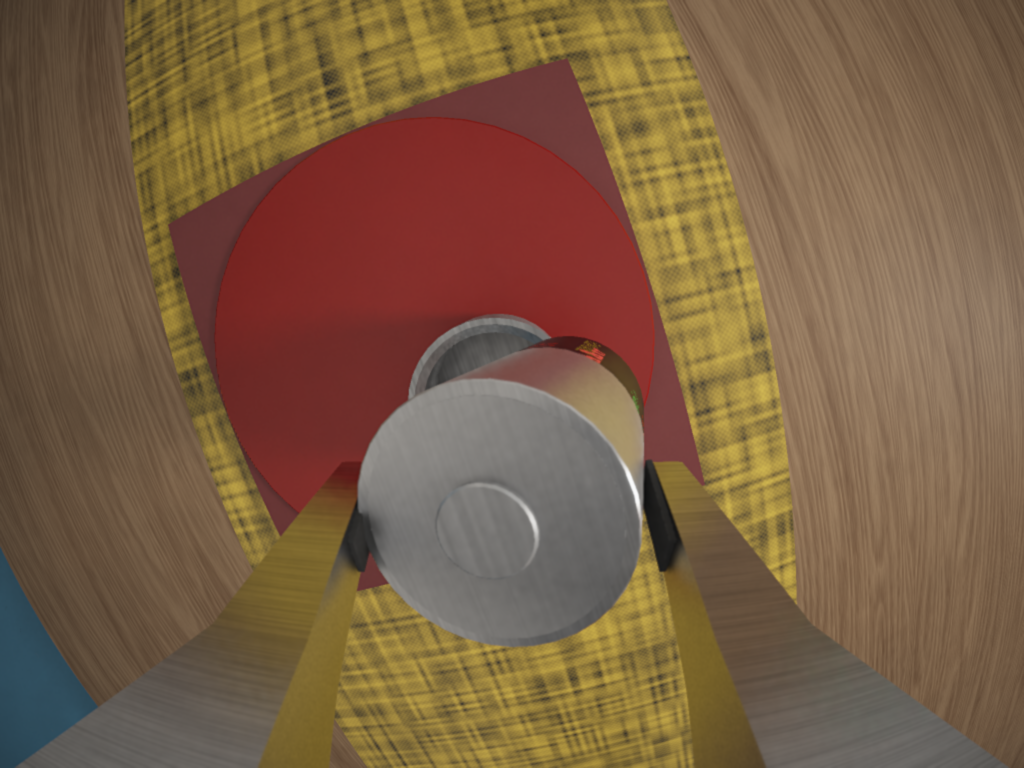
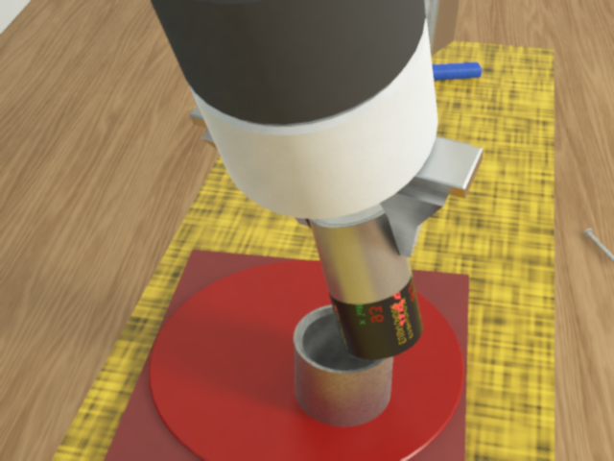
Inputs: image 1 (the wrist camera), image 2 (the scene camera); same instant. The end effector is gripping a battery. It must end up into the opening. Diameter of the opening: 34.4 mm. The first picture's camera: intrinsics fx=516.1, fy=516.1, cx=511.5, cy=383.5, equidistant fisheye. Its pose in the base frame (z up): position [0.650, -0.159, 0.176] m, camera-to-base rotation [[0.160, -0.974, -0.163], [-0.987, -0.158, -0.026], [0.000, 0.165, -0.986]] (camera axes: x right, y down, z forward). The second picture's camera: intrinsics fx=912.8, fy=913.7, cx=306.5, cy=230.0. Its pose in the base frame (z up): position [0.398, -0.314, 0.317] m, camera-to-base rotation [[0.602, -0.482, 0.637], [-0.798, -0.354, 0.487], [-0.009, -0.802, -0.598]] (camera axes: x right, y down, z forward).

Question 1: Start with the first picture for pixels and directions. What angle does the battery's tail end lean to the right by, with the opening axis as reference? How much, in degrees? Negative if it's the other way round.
-14
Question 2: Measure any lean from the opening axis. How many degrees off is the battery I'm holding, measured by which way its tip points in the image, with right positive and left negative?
14°
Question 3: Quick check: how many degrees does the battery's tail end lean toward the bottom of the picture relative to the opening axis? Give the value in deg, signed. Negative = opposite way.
0
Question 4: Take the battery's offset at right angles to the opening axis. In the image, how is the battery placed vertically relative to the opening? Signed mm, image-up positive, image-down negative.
+0.7 mm
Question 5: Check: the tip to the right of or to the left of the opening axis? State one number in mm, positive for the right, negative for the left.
16.6
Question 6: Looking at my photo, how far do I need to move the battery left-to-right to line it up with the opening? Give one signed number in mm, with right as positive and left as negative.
-16.6 mm
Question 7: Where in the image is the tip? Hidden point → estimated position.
(568, 410)
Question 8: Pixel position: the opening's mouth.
(494, 405)
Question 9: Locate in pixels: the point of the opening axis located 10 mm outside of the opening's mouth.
(493, 415)
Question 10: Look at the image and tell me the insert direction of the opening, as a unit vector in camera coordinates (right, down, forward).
[0.00, -0.16, 0.99]
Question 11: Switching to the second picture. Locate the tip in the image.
(382, 333)
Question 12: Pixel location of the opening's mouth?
(343, 337)
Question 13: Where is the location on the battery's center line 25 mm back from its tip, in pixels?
(369, 282)
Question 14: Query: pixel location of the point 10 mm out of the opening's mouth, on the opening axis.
(344, 319)
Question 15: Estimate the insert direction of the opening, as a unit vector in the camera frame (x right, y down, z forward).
[0.01, 0.80, 0.60]
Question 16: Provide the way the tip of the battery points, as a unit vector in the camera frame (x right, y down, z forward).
[0.23, 0.84, 0.49]
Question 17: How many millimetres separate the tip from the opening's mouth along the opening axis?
8.5 mm
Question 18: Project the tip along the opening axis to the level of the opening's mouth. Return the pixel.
(381, 349)
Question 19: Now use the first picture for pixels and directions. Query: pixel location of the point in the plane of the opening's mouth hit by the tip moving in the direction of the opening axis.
(565, 403)
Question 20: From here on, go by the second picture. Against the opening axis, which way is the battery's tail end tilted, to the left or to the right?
Left
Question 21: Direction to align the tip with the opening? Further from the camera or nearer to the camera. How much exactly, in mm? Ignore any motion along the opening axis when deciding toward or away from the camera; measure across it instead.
6.0 mm further
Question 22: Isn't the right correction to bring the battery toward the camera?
No
